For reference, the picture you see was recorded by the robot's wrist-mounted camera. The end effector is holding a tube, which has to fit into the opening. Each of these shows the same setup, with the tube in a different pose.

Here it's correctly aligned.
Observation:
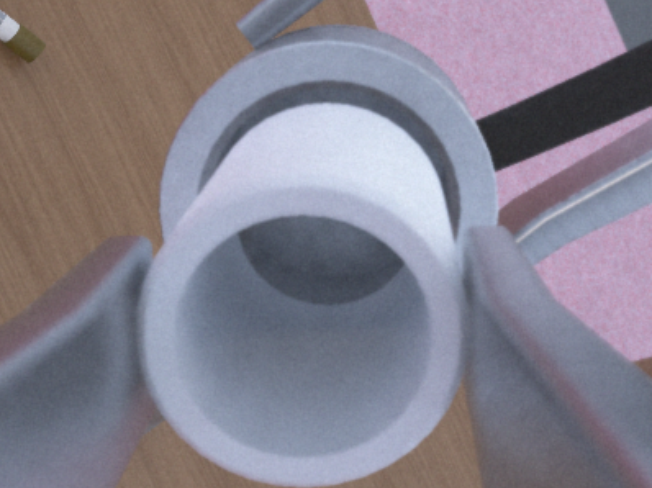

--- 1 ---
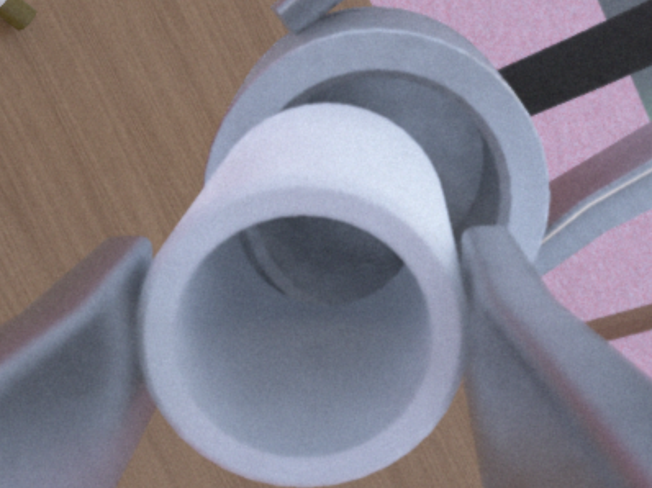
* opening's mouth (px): [378, 201]
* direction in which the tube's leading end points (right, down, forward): [-0.05, -0.17, 0.98]
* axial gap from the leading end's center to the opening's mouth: 1.2 mm

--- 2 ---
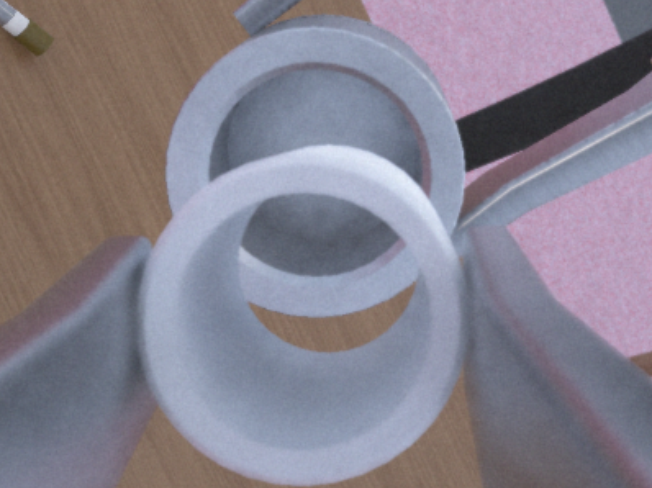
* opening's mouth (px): [315, 177]
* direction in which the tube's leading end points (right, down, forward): [-0.05, 0.01, 1.00]
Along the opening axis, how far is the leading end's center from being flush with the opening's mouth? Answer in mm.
Hard to tell from nearly end-on: roughly 17 to 37 mm. A side view would settle it.

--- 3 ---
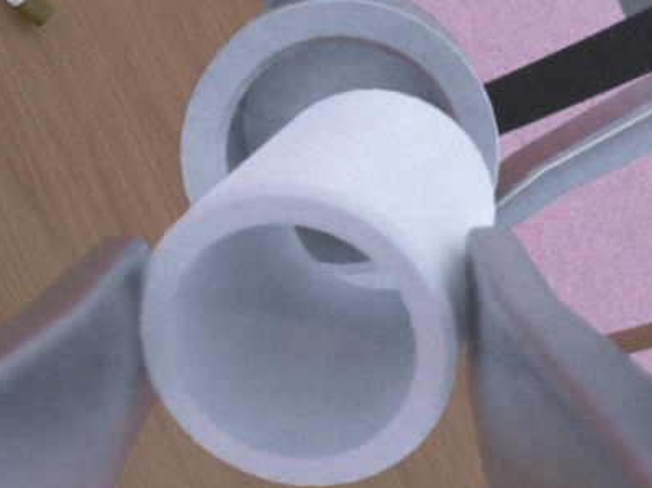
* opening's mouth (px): [340, 158]
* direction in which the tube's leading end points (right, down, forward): [0.14, -0.24, 0.96]
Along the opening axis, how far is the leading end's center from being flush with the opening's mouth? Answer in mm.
Hard to tell from nearly end-on: roughly 7 to 26 mm. A side view would settle it.

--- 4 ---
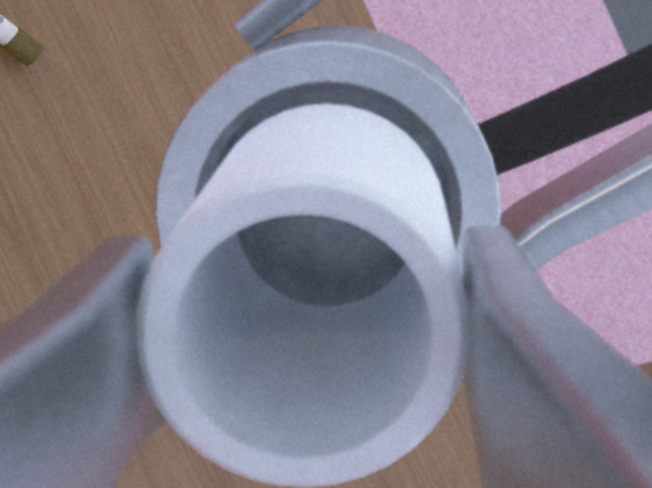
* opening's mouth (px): [329, 213]
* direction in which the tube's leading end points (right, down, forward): [-0.06, -0.17, 0.98]
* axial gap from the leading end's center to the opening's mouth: 2.8 mm

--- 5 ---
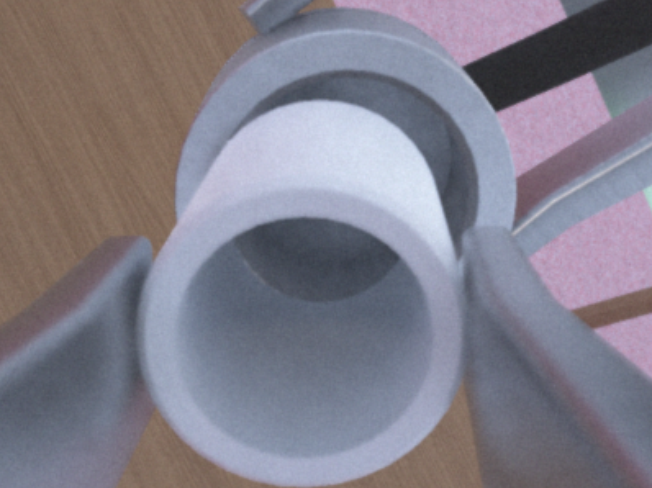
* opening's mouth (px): [348, 200]
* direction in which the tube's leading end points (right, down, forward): [-0.08, -0.19, 0.98]
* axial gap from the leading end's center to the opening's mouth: 4.0 mm

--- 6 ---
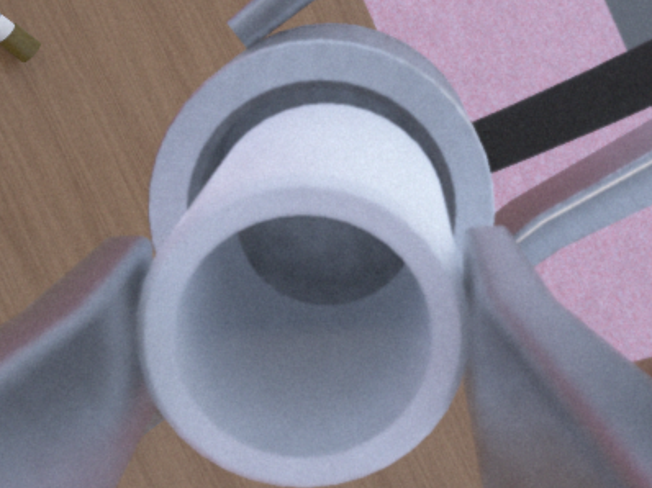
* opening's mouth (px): [322, 212]
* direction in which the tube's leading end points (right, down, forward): [-0.06, -0.17, 0.98]
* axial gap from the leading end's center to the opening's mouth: 2.1 mm

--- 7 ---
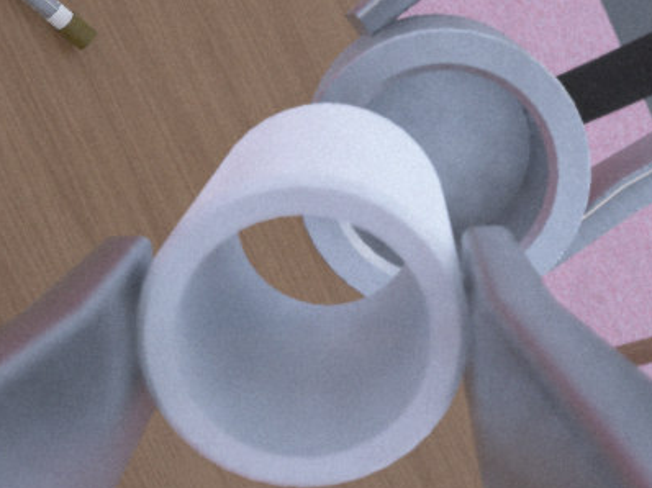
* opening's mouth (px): [444, 177]
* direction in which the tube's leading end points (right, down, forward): [-0.05, -0.17, 0.98]
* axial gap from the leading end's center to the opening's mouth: 27.3 mm
